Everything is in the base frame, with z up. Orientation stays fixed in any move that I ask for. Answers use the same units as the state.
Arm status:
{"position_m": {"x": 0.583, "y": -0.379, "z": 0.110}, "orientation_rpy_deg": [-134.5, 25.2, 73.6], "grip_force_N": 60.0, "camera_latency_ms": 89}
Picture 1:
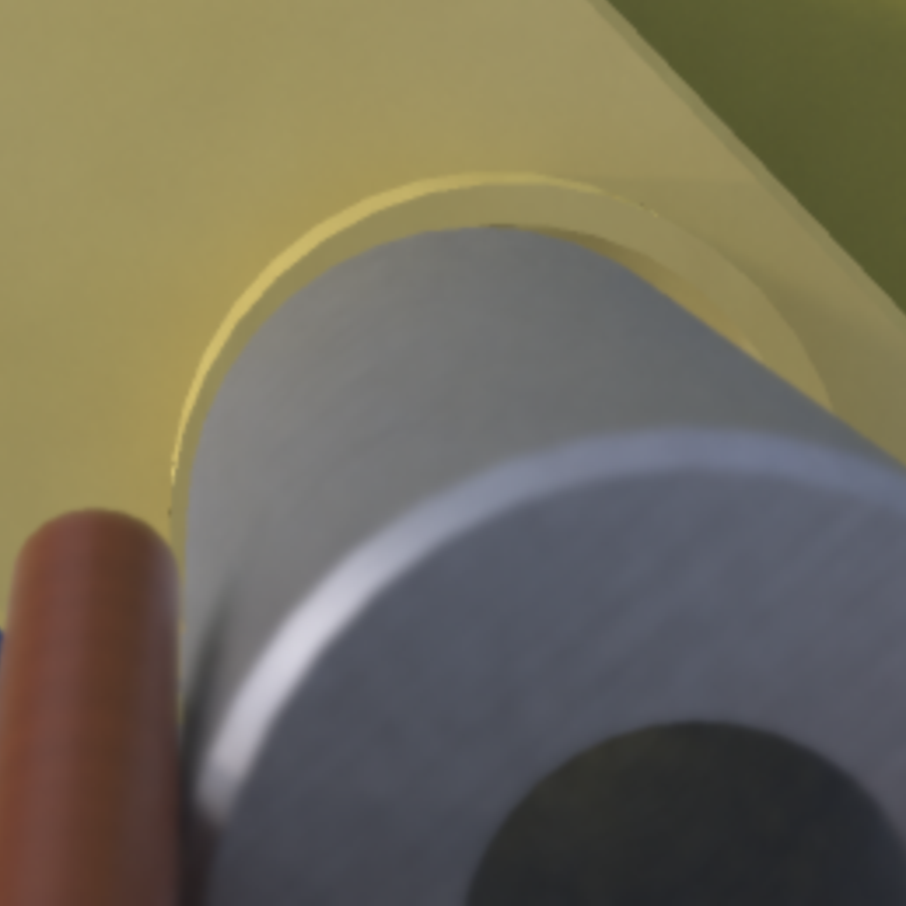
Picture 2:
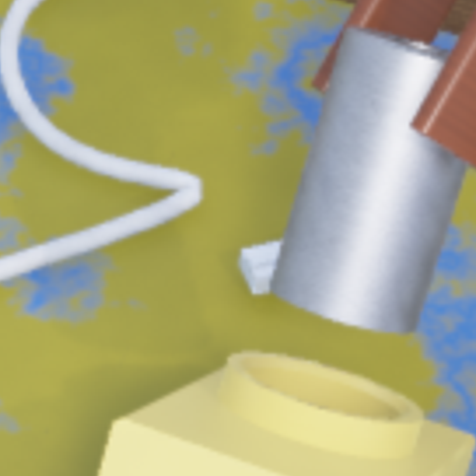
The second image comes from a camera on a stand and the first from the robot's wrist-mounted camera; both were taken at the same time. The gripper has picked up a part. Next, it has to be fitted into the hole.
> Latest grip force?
60.0 N
